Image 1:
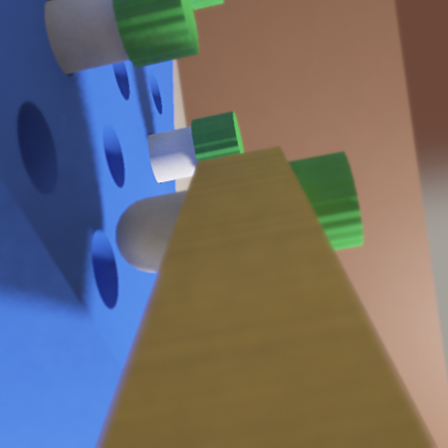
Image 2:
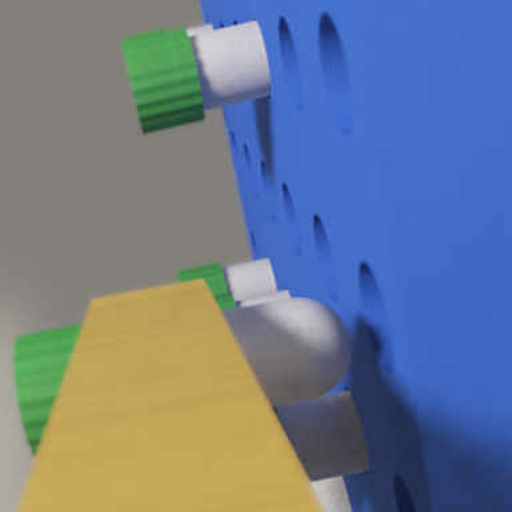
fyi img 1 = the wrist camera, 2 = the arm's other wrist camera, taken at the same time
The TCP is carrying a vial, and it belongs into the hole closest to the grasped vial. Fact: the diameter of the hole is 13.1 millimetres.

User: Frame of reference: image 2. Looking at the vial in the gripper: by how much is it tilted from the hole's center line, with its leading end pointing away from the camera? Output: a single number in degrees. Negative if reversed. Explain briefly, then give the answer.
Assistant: Leading end at (349, 339)
30 mm back along its center line: (100, 385)
If it were straight, that would be at (102, 394)
The difference has a component of 0.1 px nearer to the camera
At about 0.97 px/mm, that's 0.1 / 0.97 = 0.1 mm
Its tail end leans asin(0.1 / 30) = 0° that way
=> 0
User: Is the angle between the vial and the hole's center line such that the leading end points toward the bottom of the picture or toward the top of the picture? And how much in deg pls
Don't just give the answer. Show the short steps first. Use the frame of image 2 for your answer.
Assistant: Leading end at (349, 339)
30 mm back along its center line: (100, 385)
If it were straight, that would be at (102, 394)
The difference has a component of 8.9 px toward the top of the picture
At about 8.4 px/mm, that's 8.9 / 8.4 = 1.1 mm
Its tail end leans asin(1.1 / 30) = 2° that way, so its leading end points toward the bottom of the picture
=> Down, 2°
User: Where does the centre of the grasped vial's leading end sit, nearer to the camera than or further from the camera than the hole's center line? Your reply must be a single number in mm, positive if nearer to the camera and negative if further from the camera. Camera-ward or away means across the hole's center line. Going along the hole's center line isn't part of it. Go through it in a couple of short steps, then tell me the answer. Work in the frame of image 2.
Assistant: Image 2: leading end at (349, 339), hole at (375, 317)
Image 1: leading end at (117, 240), hole at (105, 268)
Let g be the gap along the axis, d the offset away from image 2's camera, and s the offset downward in image 2
s ≈ 1.9 mm
In image 2 it looks 3.5 mm out along the axis: 0.98 g + 0.19 d = 3.5
In image 1 it looks -4.1 mm across the axis (down is positive): -0.95 d - 0.32 s = -4.1
Solving: g = 2.9 mm, d = 3.7 mm
=> -3.7
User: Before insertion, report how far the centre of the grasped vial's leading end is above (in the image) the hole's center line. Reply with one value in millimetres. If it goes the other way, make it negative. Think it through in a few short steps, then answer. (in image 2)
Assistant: Leading end at (349, 339), hole at (375, 317)
Gap along the axis ≈ 2.9 mm
Pushed straight in, it lands at (373, 334)
Its miss has a component of 16.6 px toward the bottom of the picture
Scale that way ≈ 8.67 px/mm
Offset = 16.6 / 8.67 = 1.9 mm
=> -1.9
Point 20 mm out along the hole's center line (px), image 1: (224, 245)
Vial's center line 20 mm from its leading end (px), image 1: (237, 218)
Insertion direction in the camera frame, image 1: [-0.98, 0.20, 0.08]
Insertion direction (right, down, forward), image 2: [0.97, -0.22, -0.05]
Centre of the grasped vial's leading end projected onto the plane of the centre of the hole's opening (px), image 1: (100, 244)
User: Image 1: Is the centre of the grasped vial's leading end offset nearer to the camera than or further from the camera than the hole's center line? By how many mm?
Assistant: Nearer, 0.6 mm
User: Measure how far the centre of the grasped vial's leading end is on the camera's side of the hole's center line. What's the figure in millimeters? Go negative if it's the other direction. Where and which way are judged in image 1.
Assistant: 0.6
